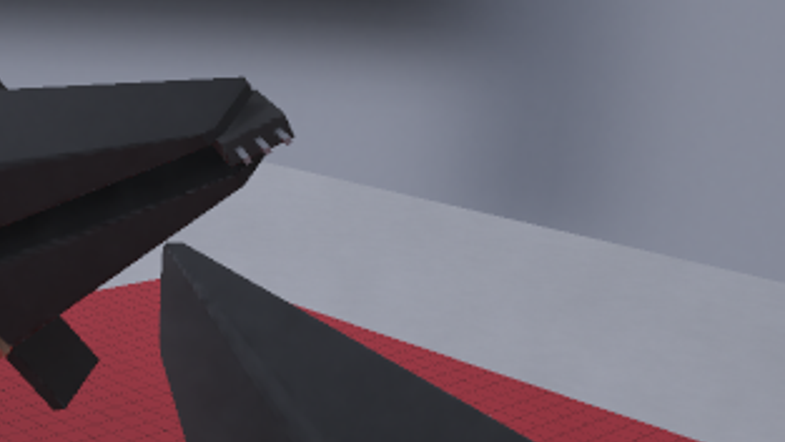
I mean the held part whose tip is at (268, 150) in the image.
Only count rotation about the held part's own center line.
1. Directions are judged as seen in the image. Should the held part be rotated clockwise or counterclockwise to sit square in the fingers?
counterclockwise
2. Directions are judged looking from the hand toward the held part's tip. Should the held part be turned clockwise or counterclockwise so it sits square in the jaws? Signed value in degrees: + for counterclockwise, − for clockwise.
-14
